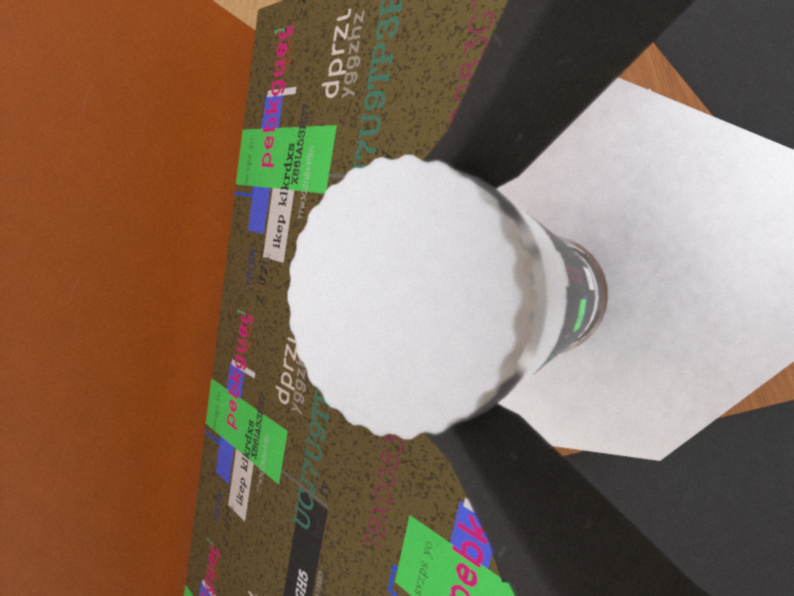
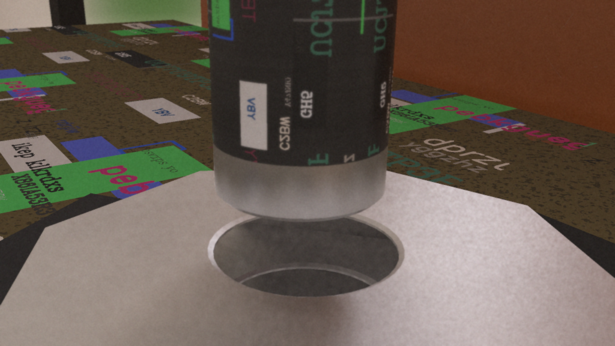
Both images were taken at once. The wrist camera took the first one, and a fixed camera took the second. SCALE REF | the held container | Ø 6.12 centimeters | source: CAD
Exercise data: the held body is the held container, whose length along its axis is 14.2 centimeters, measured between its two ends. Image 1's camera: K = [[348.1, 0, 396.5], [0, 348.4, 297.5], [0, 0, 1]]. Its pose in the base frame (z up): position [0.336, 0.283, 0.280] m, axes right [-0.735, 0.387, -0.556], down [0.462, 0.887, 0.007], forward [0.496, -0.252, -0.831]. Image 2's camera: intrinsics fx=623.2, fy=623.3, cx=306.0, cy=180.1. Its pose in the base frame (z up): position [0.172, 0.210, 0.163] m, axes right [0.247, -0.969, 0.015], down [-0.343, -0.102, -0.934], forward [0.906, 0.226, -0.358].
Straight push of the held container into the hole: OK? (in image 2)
Yes. It's lined up and straight, so guide it straight in.
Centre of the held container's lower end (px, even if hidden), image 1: [534, 295]
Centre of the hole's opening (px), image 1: [537, 295]
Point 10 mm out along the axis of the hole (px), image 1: [533, 295]
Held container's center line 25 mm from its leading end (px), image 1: [522, 296]
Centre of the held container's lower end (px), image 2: [300, 189]
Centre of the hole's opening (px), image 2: [306, 245]
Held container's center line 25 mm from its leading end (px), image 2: [300, 122]
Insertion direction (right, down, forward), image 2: [-0.01, 0.93, 0.36]
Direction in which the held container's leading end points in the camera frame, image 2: [-0.02, 0.93, 0.36]
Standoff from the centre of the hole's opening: 24 mm
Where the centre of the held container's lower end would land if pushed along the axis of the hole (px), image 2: [299, 248]
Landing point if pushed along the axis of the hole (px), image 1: [543, 295]
